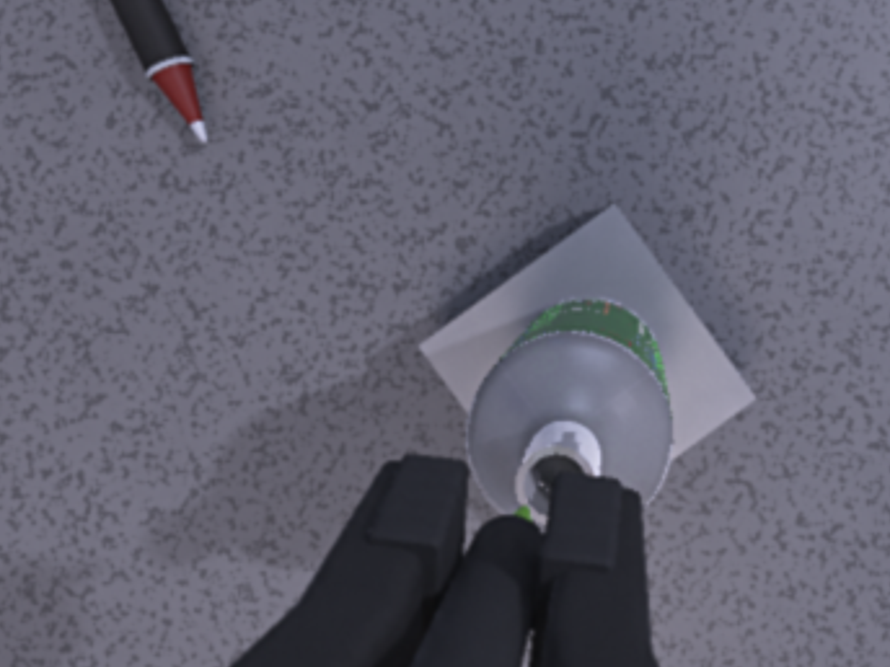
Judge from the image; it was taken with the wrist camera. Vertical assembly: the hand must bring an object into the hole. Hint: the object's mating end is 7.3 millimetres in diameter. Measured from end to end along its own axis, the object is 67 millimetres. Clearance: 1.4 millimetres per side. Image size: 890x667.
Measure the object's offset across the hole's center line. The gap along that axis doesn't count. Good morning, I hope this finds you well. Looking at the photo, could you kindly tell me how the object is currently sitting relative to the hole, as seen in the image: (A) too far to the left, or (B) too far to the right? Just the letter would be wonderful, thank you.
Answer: A
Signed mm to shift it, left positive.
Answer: -3.5 mm
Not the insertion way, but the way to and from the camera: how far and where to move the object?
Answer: 1.2 mm closer to the camera
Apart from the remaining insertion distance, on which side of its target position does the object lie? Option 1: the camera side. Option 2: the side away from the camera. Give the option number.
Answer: 2
